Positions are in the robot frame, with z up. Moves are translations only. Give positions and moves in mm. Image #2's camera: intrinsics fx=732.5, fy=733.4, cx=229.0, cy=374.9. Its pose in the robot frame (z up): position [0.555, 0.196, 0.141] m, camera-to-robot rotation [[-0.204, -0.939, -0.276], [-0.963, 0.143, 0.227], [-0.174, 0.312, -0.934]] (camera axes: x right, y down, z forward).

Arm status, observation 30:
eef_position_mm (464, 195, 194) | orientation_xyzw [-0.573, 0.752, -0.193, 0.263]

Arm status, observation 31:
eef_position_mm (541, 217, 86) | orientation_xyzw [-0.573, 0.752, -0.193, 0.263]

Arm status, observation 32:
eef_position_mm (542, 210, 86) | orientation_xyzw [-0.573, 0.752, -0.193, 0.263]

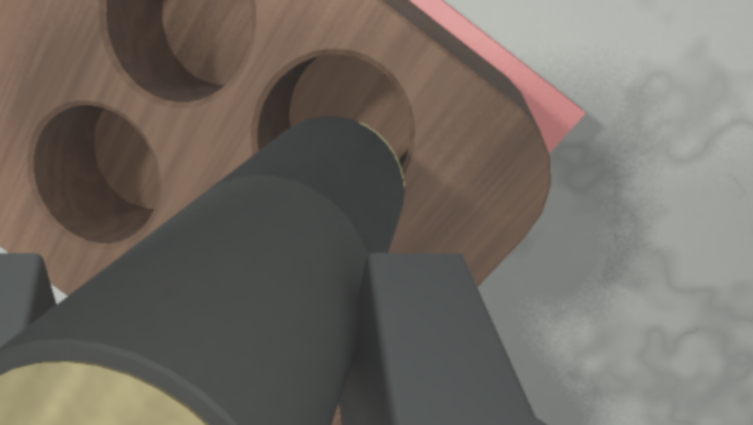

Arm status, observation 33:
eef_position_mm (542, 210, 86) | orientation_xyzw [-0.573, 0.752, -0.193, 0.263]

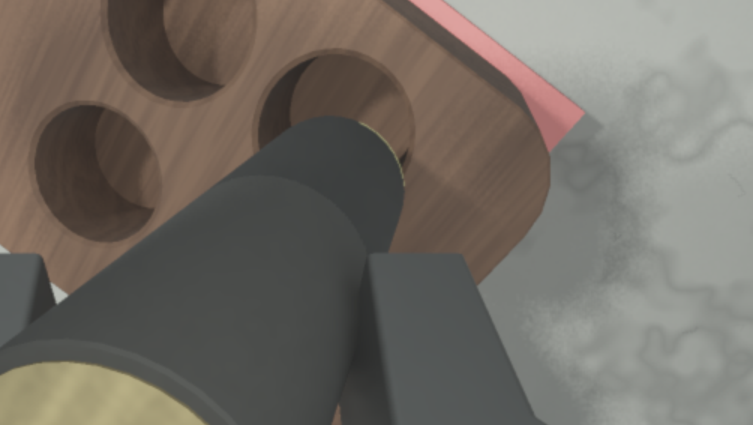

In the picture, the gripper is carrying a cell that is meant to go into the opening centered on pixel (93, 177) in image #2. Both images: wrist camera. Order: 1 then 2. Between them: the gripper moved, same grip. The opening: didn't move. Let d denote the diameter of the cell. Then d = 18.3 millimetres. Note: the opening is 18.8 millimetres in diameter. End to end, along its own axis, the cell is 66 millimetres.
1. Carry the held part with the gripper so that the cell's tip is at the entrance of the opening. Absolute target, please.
(550, 242, 80)
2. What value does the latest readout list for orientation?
[-0.573, 0.752, -0.193, 0.263]
